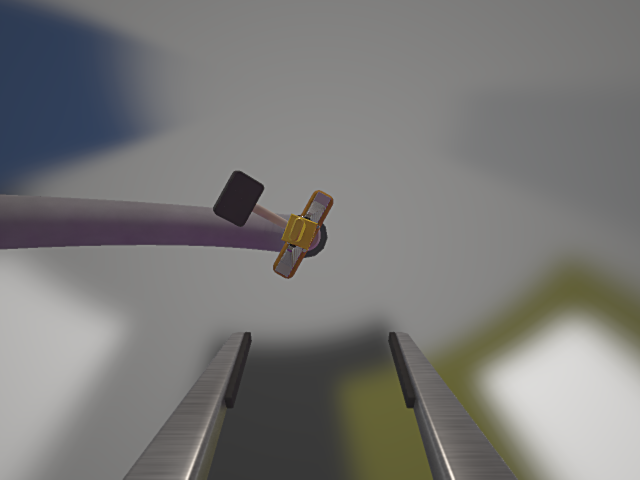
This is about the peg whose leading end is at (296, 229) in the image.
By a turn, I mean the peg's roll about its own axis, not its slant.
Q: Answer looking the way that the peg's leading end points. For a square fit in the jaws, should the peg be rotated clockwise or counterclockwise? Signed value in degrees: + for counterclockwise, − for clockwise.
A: 8.0
